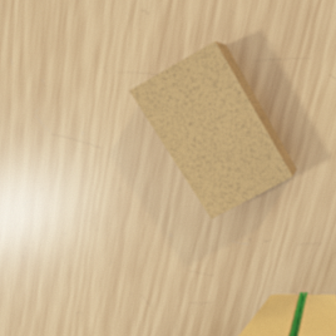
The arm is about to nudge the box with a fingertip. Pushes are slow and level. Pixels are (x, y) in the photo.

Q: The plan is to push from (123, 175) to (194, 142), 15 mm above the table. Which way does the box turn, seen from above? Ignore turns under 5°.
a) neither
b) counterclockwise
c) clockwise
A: a

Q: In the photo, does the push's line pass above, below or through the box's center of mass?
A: Through it

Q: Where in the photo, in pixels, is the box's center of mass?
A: (218, 132)
